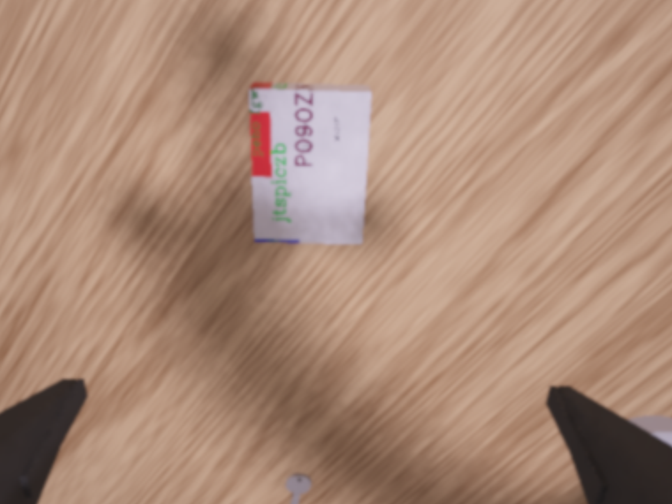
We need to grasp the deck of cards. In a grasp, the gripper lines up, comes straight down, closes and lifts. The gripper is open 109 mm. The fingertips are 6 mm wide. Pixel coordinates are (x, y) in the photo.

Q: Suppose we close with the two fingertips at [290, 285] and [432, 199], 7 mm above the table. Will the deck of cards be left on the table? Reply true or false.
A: true
